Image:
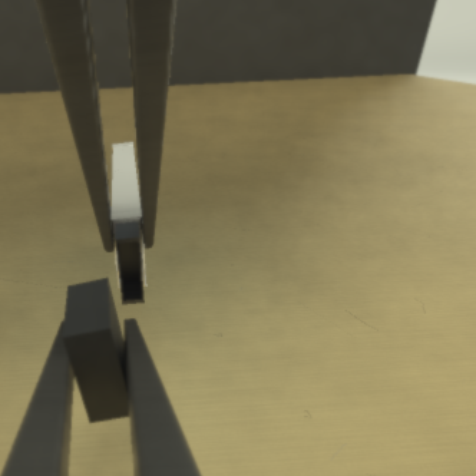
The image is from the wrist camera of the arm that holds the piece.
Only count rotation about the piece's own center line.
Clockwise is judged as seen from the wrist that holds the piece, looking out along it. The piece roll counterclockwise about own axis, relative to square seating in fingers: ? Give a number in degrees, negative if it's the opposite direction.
+11
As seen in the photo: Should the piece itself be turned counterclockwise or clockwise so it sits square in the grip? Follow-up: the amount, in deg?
Clockwise, 11 degrees
